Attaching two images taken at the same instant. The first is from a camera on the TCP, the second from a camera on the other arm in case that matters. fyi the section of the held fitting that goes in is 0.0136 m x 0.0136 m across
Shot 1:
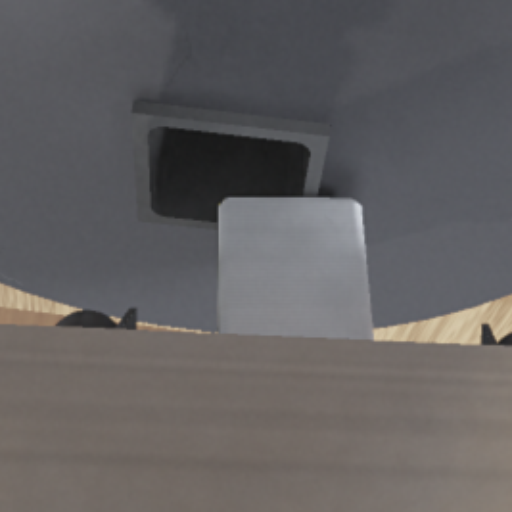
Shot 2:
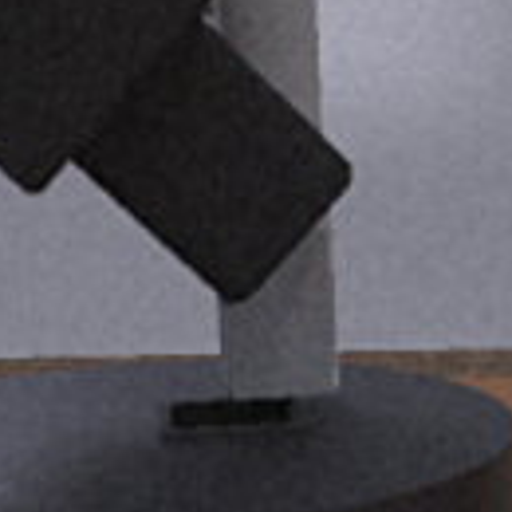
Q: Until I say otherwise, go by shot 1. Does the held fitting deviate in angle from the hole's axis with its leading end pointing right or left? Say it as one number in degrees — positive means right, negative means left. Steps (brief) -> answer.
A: Leading end at (286, 233)
10 mm back along its center line: (290, 322)
If it were straight, that would be at (278, 322)
The difference has a component of 11.8 px right
At about 10.55 px/mm, that's 11.8 / 10.55 = 1.1 mm
Its rear end leans asin(1.1 / 10) = 6° that way, so its leading end points left
Answer: -6
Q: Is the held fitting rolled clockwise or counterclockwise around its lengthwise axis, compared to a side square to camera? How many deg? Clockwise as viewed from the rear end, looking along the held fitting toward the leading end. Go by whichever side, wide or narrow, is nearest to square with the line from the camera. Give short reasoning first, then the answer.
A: Across its leading end, its midline runs from (221, 233) to (349, 233)
Square to the camera, that would run from (221, 236) to (350, 230)
So it's rolled about 6° clockwise
Answer: Clockwise, 6°
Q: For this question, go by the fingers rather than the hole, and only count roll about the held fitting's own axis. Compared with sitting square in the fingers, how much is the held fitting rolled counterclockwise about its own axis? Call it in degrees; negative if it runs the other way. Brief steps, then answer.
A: Across its leading end, its midline runs from (221, 233) to (349, 233)
Square in the fingers, that would run from (221, 236) to (350, 230)
So it's rolled about 6° clockwise
Answer: -6
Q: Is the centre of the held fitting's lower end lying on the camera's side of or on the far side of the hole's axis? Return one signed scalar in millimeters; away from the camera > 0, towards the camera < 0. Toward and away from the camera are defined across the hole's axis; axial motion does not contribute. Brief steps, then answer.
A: Shot 1: leading end at (286, 233), hole at (227, 181)
Shot 2: leading end at (279, 391), hole at (230, 412)
Let g be the gap along the axis, d the offset away from shot 1's camera, and s the offset to the right in shot 1
s ≈ 6.2 mm
In shot 1 it looks 4.4 mm out along the axis: 0.82 g + 0.58 d - 0.02 s = 4.4
In shot 2 it looks 6.3 mm across the axis (right is positive): 1.0 d - 0.06 s = 6.3
Solving: g = 0.8 mm, d = 6.7 mm
Answer: 6.7
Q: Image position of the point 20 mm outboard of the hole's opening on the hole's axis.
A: (203, 375)
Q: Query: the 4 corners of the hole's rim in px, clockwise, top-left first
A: (147, 124), (312, 144), (296, 231), (151, 215)
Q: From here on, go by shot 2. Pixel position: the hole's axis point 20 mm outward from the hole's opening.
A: (221, 247)
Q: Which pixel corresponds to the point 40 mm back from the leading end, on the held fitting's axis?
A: (262, 61)
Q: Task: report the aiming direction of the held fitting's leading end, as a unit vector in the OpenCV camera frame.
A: [0.04, 0.98, 0.20]
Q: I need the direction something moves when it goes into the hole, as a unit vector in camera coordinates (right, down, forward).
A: [0.04, 0.95, 0.31]
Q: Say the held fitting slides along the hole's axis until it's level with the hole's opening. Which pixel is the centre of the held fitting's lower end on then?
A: (279, 398)
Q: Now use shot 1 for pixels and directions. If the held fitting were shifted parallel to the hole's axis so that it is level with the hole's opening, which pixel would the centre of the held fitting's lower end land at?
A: (286, 226)
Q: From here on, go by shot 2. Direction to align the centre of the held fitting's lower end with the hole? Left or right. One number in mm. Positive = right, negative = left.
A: -6.2
